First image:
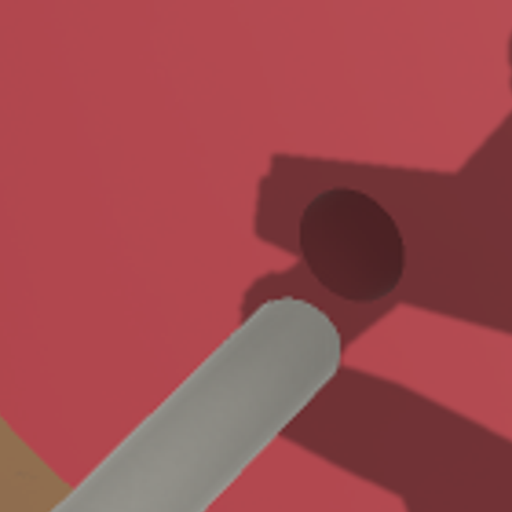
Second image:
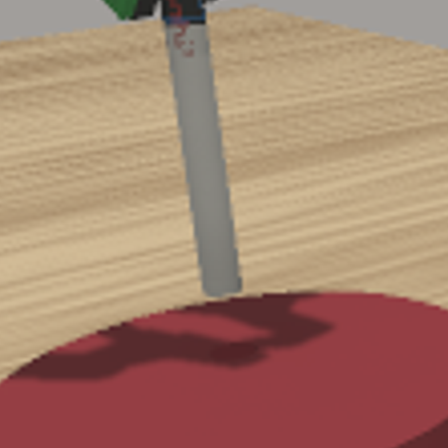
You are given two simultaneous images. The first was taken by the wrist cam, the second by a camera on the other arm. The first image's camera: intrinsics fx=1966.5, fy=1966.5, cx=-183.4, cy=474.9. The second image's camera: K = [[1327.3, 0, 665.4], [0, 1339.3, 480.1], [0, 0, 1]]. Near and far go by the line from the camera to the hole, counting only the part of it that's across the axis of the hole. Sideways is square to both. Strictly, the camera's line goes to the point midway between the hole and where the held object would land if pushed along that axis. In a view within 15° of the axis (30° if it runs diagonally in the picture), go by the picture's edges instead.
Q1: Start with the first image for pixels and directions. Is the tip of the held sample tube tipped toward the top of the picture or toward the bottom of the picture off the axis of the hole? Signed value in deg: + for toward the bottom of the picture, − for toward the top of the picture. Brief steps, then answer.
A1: Tip at (300, 336)
20 mm back along its center line: (174, 464)
If it were straight, that would be at (159, 432)
The difference has a component of 36.0 px toward the bottom of the picture
At about 12.27 px/mm, that's 36.0 / 12.27 = 2.9 mm
Its tail end leans asin(2.9 / 20) = 8° that way, so its tip points toward the top of the picture
So: -8
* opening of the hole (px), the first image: (350, 245)
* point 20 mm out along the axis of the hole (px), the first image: (218, 331)
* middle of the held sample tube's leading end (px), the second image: (223, 293)
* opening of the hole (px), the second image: (233, 351)
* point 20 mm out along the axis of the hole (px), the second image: (215, 265)
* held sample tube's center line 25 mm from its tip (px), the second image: (206, 178)
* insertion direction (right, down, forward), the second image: [0.04, 0.88, 0.47]
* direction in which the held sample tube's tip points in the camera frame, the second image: [0.03, 0.94, 0.33]
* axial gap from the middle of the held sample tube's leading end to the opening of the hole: 12.2 mm
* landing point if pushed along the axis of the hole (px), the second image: (233, 344)
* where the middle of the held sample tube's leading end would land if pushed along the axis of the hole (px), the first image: (378, 284)
